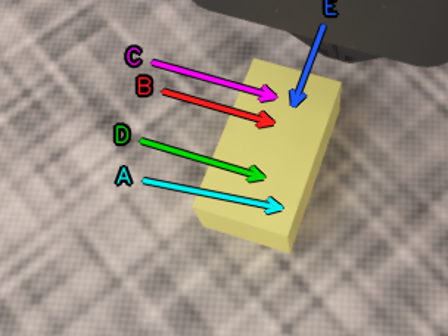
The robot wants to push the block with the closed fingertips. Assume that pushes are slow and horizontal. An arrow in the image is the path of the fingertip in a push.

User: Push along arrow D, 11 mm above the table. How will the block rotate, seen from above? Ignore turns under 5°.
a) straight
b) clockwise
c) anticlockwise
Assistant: c
